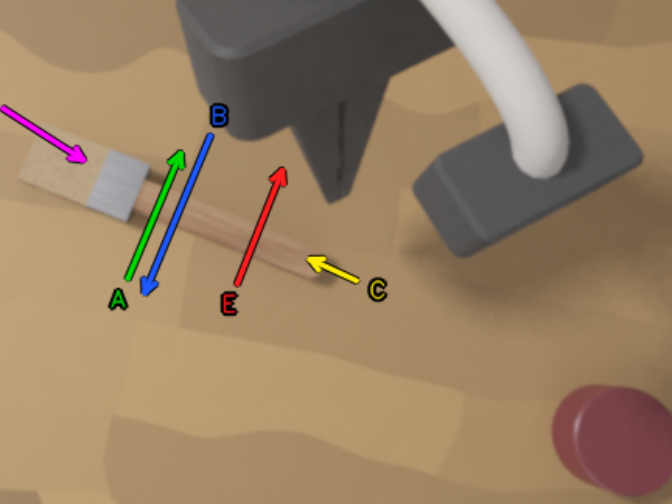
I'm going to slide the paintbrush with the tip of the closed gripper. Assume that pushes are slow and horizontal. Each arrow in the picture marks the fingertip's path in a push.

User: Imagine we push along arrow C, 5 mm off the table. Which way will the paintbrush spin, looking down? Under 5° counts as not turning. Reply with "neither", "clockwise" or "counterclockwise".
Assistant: neither
